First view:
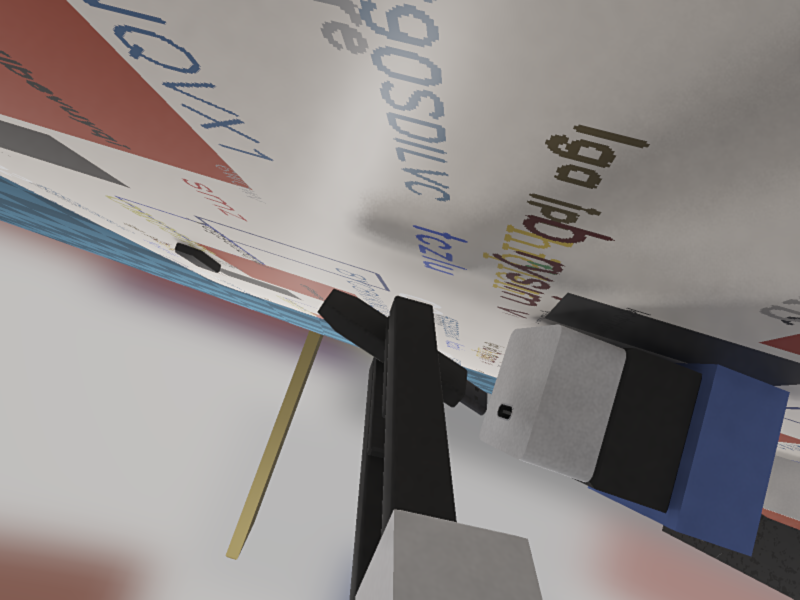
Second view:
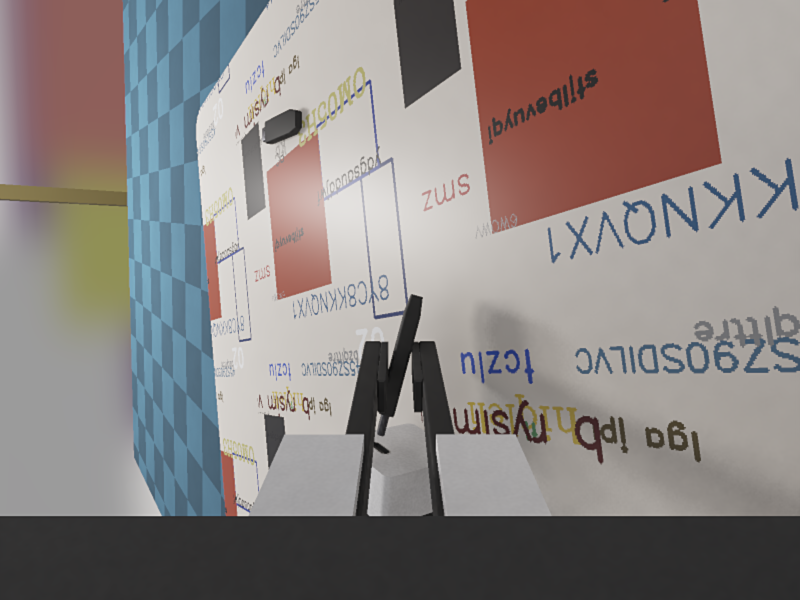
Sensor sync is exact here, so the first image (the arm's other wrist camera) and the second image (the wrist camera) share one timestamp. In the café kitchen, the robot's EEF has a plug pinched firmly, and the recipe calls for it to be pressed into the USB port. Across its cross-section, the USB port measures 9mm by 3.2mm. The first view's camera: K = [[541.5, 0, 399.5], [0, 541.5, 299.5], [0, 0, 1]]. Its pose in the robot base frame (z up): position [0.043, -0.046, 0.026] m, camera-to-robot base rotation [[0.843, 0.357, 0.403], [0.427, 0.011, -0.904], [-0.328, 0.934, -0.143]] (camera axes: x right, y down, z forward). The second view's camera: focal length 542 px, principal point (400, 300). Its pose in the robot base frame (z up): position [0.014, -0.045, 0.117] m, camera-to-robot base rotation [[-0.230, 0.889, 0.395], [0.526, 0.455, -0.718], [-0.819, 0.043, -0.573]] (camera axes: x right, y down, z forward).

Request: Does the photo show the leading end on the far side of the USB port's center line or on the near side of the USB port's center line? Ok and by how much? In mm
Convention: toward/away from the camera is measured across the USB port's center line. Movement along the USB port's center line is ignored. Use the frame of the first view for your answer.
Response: 0 mm
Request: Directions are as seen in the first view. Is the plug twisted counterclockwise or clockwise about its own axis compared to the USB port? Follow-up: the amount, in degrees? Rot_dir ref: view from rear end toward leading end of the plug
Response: 35° clockwise
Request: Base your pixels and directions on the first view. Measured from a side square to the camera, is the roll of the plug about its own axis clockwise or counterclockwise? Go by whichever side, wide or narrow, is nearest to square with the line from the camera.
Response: Clockwise
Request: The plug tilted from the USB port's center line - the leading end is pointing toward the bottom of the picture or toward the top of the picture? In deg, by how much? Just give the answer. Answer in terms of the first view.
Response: 13° down
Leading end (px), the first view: (484, 404)
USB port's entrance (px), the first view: (504, 411)
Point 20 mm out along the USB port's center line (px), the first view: (428, 384)
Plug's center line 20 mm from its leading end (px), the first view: (415, 359)
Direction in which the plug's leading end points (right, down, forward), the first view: [0.83, 0.55, 0.08]
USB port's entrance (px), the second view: (379, 448)
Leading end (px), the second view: (380, 432)
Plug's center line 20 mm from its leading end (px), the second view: (396, 372)
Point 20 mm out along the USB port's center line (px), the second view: (383, 388)
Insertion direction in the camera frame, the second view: [-0.07, 0.98, 0.17]
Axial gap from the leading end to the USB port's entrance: 5 mm
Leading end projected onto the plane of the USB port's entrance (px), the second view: (379, 447)
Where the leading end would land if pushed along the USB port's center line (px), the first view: (504, 411)
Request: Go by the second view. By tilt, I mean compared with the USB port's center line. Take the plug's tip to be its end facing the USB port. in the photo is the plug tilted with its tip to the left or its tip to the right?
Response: left
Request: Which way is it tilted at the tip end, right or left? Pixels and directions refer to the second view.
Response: left
